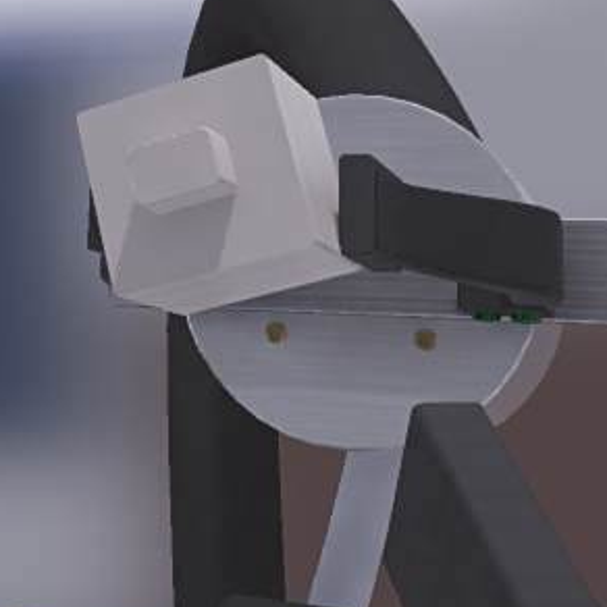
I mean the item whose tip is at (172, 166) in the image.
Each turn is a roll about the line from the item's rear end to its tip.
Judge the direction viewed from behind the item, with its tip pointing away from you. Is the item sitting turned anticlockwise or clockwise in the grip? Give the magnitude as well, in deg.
16° clockwise

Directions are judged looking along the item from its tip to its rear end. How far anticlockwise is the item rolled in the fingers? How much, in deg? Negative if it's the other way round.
16

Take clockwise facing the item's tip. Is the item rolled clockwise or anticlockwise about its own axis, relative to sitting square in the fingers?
Anticlockwise
